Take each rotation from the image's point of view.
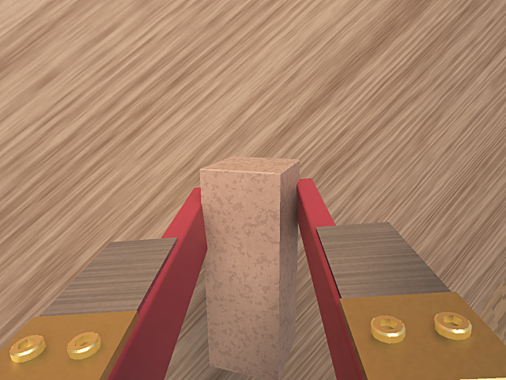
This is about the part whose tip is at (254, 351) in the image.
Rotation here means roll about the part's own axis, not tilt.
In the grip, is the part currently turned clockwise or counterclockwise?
Clockwise
